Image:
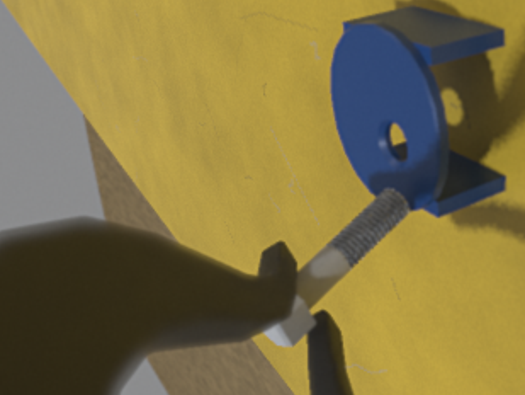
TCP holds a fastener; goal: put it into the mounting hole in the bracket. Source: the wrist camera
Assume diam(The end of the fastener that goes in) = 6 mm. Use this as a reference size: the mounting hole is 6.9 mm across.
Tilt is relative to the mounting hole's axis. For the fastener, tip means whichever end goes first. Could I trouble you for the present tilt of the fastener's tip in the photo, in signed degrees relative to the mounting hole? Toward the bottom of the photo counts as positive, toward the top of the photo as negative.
-20°
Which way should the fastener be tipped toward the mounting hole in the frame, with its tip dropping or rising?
dropping
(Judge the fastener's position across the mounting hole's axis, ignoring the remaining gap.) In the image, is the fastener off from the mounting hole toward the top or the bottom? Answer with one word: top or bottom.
bottom
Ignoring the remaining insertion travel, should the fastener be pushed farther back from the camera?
No.
